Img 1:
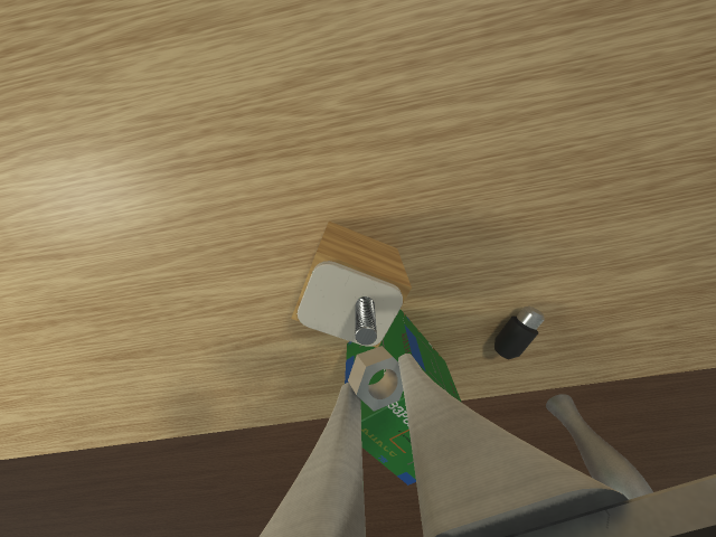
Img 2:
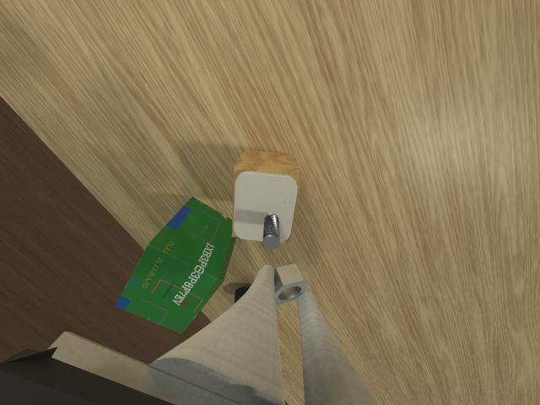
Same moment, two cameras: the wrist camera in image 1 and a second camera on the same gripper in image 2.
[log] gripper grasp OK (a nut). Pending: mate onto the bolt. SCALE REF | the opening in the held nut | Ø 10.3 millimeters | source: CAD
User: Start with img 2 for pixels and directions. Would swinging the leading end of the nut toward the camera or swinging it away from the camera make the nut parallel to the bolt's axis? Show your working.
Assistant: Leading end at (282, 275)
10 mm back along its center line: (291, 296)
If it were straight, that would be at (283, 293)
The difference has a component of 4.9 px away from the camera
At about 1.77 px/mm, that's 4.9 / 1.77 = 2.8 mm
Its tail end leans asin(2.8 / 10) = 16° that way, so its leading end points toward the camera
Final answer: Away
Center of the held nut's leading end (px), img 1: (372, 370)
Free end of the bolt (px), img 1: (366, 336)
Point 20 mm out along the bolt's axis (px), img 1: (367, 371)
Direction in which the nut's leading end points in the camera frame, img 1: [-0.35, -0.16, 0.92]
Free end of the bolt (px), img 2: (271, 242)
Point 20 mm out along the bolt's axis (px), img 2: (270, 267)
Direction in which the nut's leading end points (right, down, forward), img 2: [-0.31, -0.62, 0.72]
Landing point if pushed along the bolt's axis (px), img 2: (280, 243)
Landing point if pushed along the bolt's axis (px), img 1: (370, 326)

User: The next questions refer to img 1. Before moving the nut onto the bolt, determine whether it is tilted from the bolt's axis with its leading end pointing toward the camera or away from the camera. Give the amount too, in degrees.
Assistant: 13° away

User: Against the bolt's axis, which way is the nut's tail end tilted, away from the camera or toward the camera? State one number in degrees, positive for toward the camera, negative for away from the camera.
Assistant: 13
